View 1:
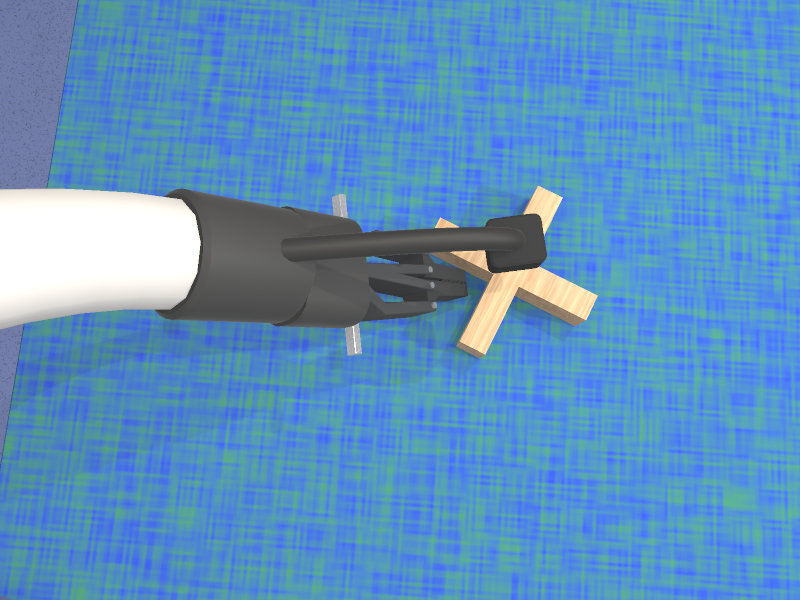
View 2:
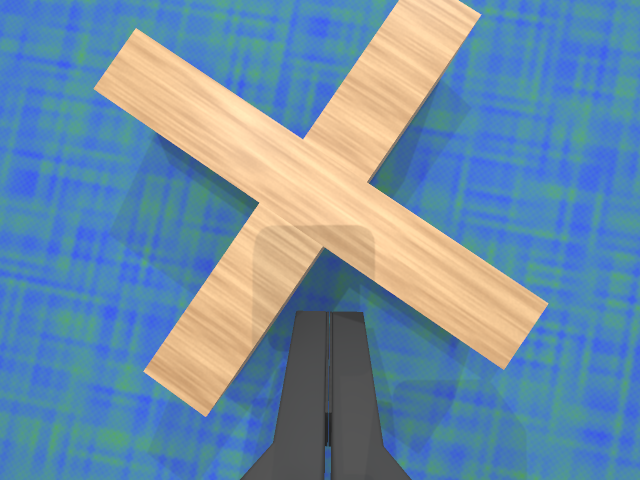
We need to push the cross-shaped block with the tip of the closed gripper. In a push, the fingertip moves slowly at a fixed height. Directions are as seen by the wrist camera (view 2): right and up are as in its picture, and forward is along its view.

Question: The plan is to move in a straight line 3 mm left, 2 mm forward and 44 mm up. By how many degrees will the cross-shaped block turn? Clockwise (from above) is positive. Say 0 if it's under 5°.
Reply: 0
